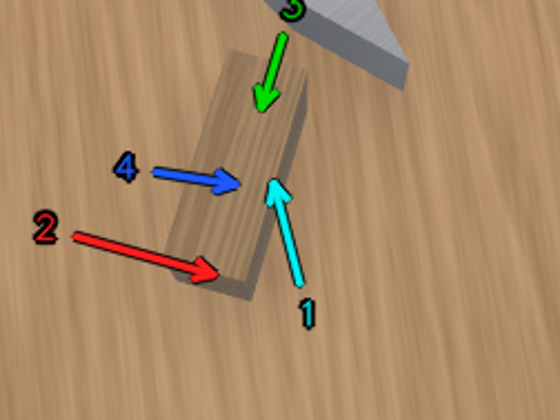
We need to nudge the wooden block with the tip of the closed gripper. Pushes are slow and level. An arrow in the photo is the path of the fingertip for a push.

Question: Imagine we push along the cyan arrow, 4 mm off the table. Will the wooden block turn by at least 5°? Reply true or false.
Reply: true
